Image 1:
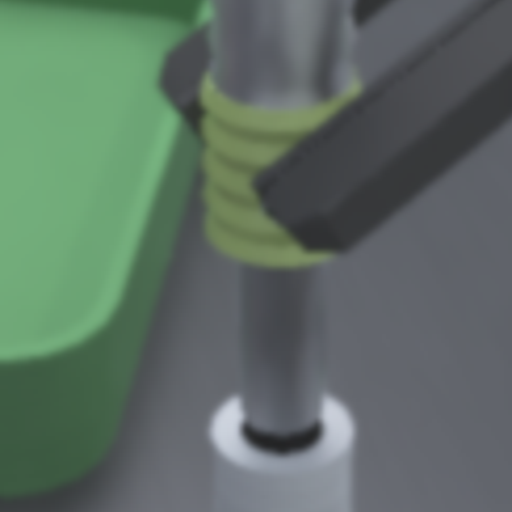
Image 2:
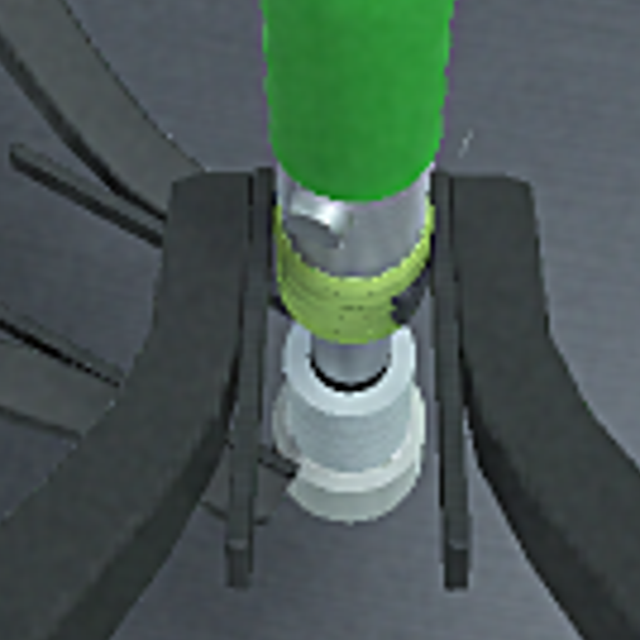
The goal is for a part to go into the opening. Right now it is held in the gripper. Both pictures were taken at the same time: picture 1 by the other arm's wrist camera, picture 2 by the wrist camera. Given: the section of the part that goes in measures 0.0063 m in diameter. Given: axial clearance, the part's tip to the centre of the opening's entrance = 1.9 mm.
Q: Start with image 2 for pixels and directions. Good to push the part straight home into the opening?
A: Yes. It's lined up and straight, so guide it straight in.

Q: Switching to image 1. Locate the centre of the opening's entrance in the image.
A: [282, 428]

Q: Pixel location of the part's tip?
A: [281, 408]

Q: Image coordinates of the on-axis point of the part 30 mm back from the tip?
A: [281, 44]

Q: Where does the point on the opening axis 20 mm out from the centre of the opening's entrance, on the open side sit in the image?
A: [282, 200]

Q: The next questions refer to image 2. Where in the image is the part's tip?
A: [351, 347]

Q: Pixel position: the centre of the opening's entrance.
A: [349, 355]

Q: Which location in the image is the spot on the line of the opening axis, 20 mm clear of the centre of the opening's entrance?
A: [350, 265]

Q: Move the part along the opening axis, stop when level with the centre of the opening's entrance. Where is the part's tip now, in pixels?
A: [351, 355]

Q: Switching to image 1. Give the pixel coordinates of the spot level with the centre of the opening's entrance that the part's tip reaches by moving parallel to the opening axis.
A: [281, 428]
